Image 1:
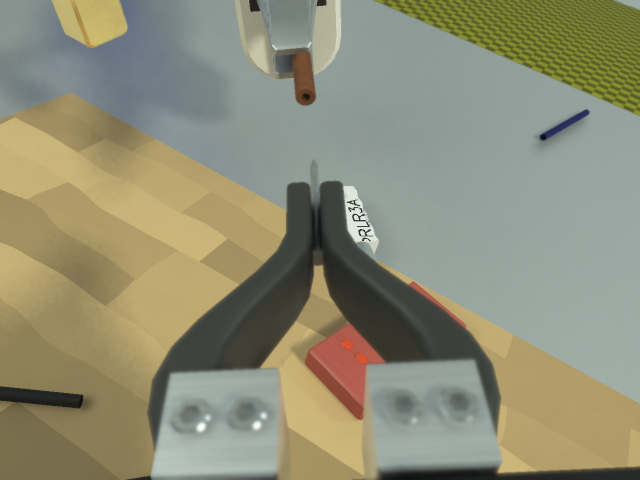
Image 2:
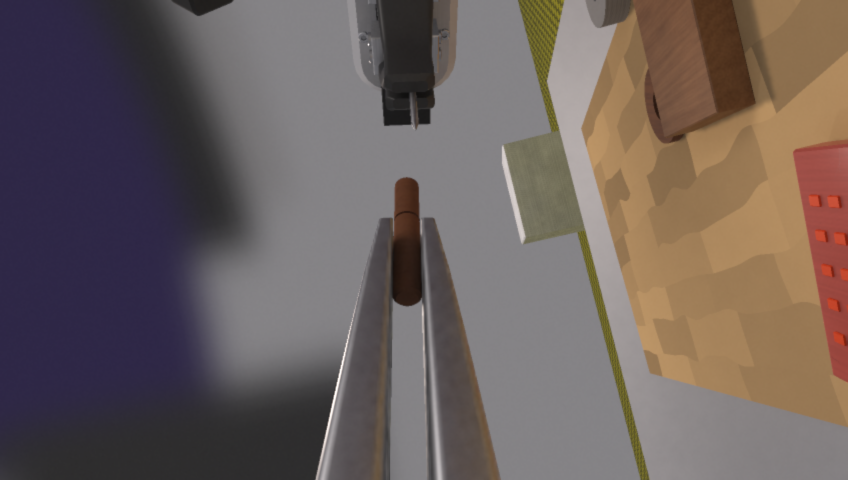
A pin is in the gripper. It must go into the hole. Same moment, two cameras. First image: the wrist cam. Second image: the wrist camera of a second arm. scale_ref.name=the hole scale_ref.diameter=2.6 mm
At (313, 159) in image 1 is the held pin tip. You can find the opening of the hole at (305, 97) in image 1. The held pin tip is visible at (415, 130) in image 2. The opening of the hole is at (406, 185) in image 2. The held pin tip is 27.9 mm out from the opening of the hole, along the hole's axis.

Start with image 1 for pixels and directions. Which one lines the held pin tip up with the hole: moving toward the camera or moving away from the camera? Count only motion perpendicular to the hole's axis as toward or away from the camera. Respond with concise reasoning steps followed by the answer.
Image 1: tip at (313, 159), hole at (305, 97)
Image 2: tip at (415, 130), hole at (406, 185)
Let g be the gap along the axis, d the offset away from image 1's camera, and s the offset to the right in image 1
s ≈ 0.2 mm
In image 1 it looks 16.8 mm out along the axis: 0.51 g + 0.86 d = 16.8
In image 2 it looks 17.0 mm out along the axis: 0.62 g - 0.02 d - 0.79 s = 17.0
Solving: g = 27.8 mm, d = 3.1 mm
Answer: Toward

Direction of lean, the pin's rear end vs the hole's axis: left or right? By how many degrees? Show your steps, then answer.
Tip at (313, 159)
30 mm back along its center line: (316, 233)
If it were straight, that would be at (322, 235)
The difference has a component of 5.3 px left
At about 4.19 px/mm, that's 5.3 / 4.19 = 1.3 mm
Its rear end leans asin(1.3 / 30) = 2° that way, so its tip points right
Answer: Left, 2°

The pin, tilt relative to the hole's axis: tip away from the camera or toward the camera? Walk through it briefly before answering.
Tip at (313, 159)
30 mm back along its center line: (316, 233)
If it were straight, that would be at (322, 235)
The difference has a component of 3.0 px toward the camera
At about 2.95 px/mm, that's 3.0 / 2.95 = 1.0 mm
Its rear end leans asin(1.0 / 30) = 2° that way, so its tip points away from the camera
Answer: Away
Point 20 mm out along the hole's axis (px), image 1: (310, 134)
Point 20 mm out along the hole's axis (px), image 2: (406, 143)
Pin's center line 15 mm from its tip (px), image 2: (413, 103)
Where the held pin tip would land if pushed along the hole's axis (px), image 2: (417, 186)
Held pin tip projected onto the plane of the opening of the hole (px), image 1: (307, 105)
